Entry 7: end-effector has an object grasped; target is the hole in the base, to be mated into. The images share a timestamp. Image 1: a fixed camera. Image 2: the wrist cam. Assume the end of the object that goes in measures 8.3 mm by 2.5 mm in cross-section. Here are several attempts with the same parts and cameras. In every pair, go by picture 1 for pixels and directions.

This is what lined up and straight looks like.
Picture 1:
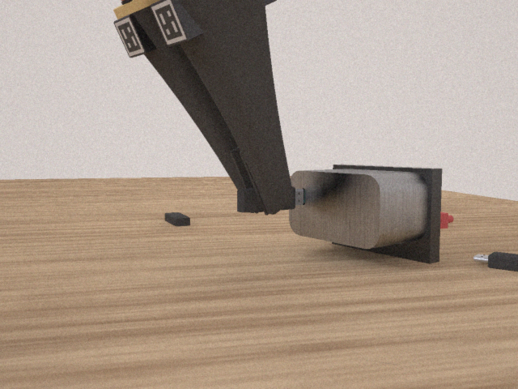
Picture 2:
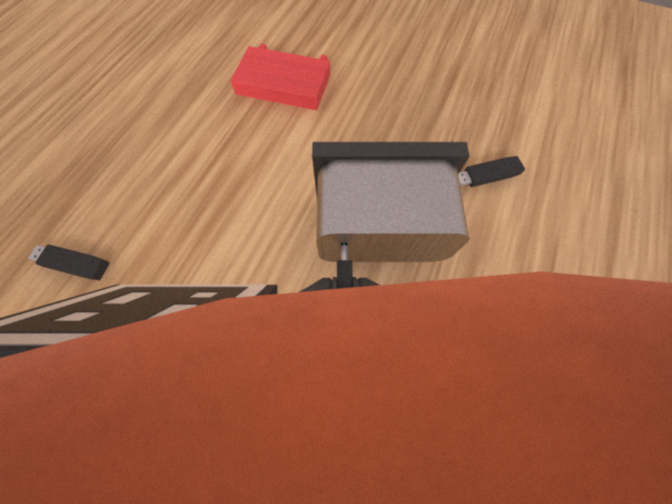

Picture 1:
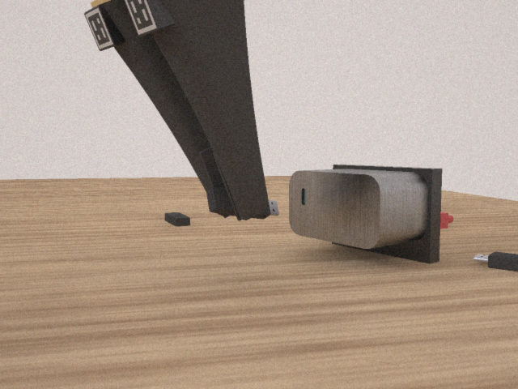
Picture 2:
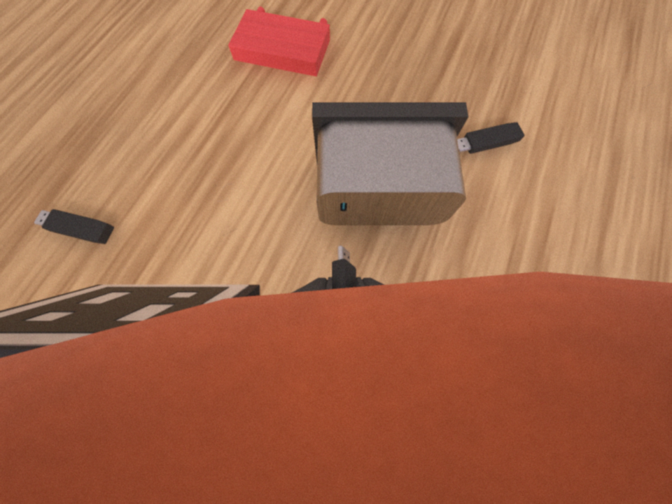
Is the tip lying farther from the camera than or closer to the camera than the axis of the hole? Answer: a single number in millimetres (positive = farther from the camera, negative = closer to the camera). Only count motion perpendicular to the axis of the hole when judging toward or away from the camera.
1
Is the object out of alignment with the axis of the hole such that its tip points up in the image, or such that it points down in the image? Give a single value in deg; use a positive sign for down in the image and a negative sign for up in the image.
9.8
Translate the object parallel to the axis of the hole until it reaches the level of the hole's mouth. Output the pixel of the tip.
(303, 205)
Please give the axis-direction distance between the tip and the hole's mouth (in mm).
18 mm

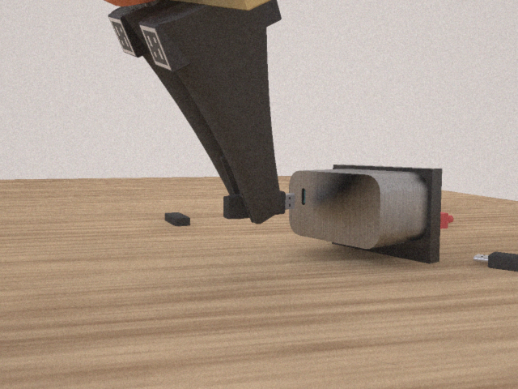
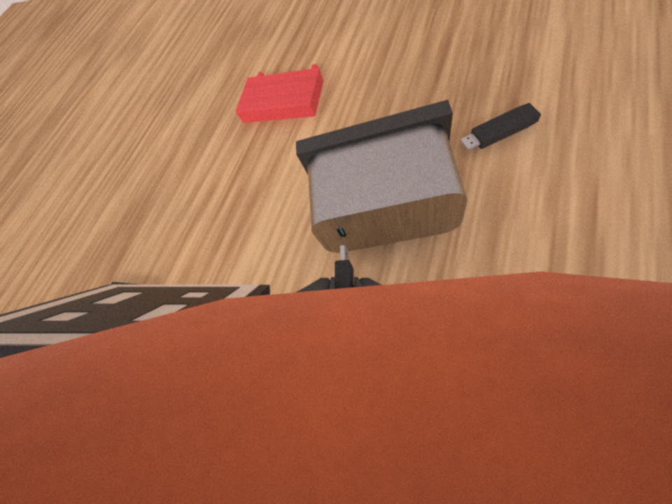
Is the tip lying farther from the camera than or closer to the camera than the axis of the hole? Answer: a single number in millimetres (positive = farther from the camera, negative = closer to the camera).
0
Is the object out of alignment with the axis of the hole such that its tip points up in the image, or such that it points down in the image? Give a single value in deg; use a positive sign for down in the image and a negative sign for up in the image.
-1.0
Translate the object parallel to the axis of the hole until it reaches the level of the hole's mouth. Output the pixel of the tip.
(303, 199)
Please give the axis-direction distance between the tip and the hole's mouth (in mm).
7 mm

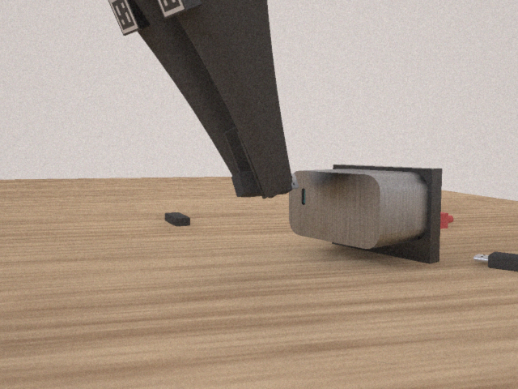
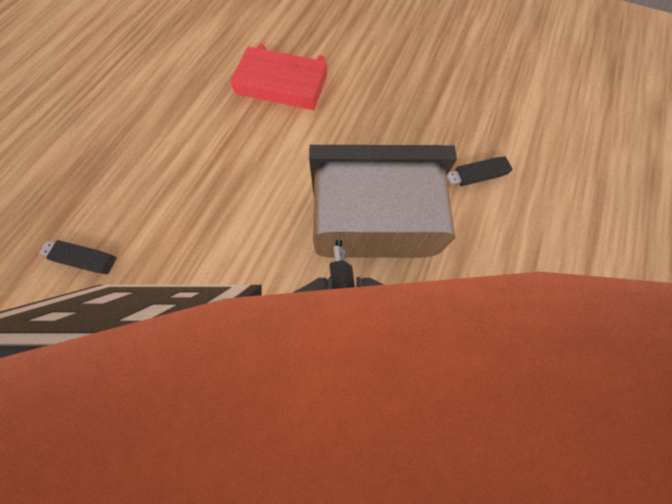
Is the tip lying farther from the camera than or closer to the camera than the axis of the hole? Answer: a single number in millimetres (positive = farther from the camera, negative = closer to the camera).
-1
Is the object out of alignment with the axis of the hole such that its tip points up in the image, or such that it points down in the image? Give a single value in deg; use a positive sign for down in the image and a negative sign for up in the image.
-0.6
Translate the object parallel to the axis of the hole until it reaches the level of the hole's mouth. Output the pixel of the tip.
(303, 180)
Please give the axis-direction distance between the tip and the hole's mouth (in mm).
5 mm

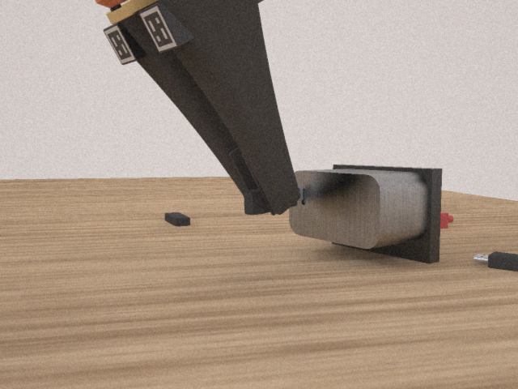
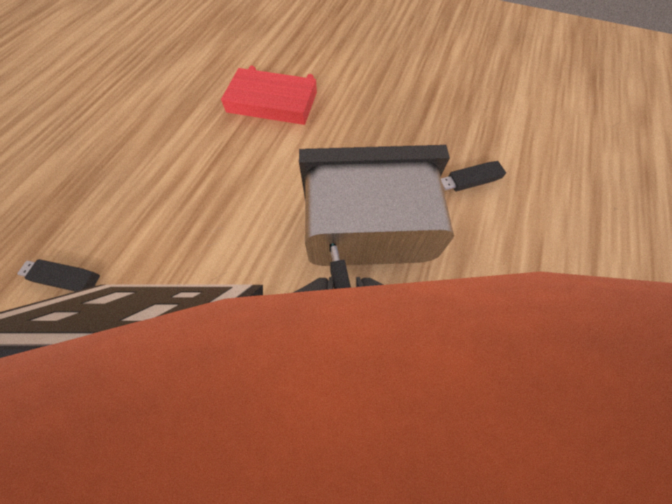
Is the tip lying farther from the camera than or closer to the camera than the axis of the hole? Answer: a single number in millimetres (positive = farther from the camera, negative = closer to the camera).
-1
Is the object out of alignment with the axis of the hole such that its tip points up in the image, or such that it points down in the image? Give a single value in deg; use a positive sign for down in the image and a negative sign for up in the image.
-5.3
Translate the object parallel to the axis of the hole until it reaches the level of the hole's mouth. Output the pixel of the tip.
(304, 192)
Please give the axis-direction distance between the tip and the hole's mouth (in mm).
2 mm

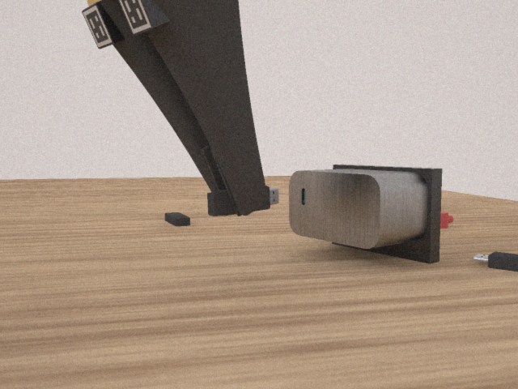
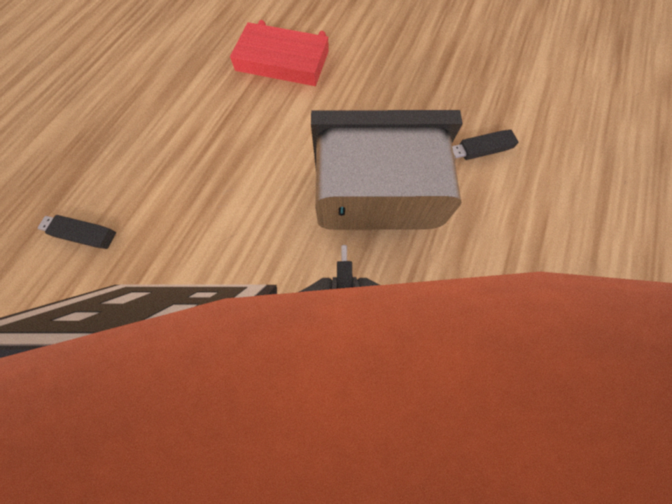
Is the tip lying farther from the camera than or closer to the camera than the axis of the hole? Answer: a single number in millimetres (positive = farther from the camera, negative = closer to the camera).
-1
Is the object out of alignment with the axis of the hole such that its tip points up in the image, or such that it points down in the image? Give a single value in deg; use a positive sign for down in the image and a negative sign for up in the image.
-2.9
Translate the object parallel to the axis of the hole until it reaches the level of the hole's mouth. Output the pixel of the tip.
(304, 193)
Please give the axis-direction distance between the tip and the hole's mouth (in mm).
18 mm
